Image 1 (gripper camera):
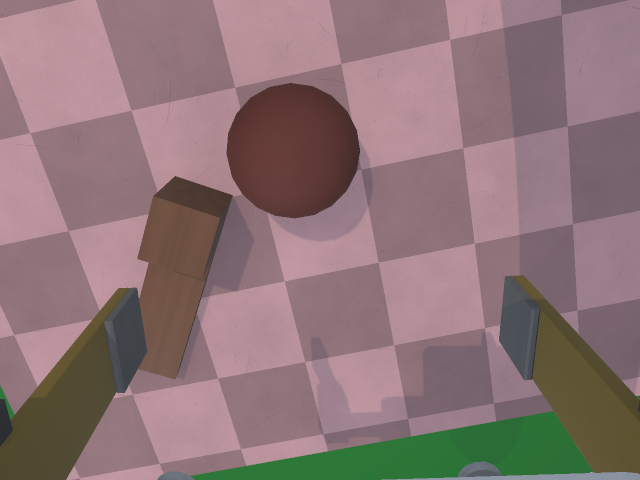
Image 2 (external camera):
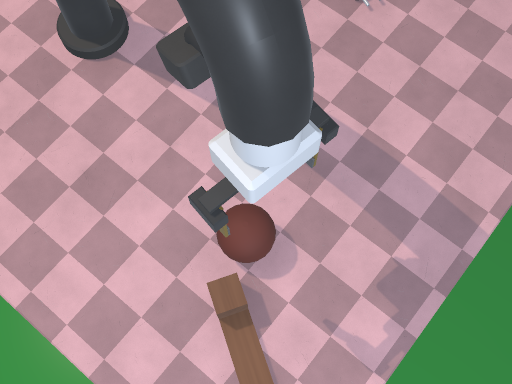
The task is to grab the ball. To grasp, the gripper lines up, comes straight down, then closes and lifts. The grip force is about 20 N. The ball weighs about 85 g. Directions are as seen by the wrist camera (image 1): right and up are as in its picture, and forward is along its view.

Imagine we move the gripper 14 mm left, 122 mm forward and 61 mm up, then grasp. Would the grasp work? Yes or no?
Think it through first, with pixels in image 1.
Open fingertips: [197, 156] and [386, 150]
Their height above the table: 35 mm
Way in: clear.
The fingers overlap it by 29 mm from their tips.
Width at the pads: 64 mm
Once gripped, the pads press on it about 10° from head-on.
Weight: about 85 g
Center of mass: [293, 151], 1 mm horizontally from the middle of where it's gripped
The pads can hold that.
Answer: Yes

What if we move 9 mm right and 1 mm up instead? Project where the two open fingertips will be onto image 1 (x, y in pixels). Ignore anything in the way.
[179, 317] and [538, 305]

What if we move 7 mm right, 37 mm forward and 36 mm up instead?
[203, 192] and [485, 183]
